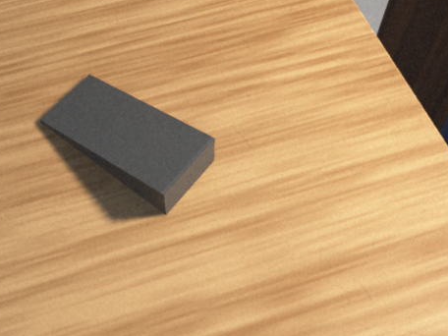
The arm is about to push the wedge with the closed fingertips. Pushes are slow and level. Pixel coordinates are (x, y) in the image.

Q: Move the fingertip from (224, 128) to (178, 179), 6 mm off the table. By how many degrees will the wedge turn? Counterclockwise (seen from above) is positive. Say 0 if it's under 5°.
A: -26
